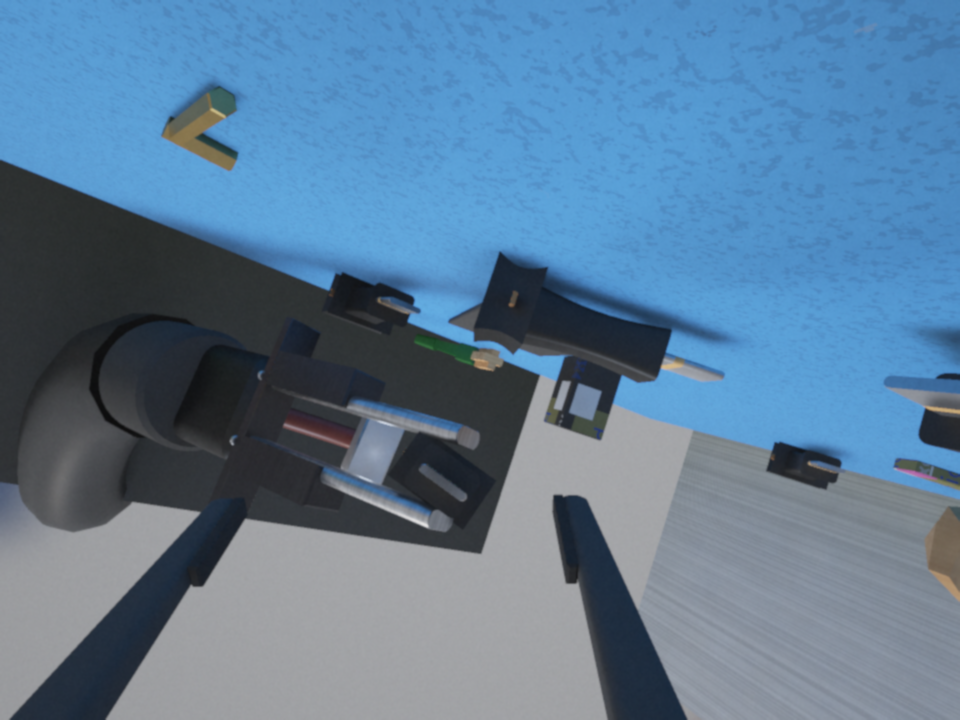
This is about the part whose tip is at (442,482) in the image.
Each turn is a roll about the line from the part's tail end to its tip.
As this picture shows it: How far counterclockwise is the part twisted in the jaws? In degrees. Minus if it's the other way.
-17
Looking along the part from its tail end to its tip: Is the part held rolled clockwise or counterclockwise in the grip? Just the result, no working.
counterclockwise
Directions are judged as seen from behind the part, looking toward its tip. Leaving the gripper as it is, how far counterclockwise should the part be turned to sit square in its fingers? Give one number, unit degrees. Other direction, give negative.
-17
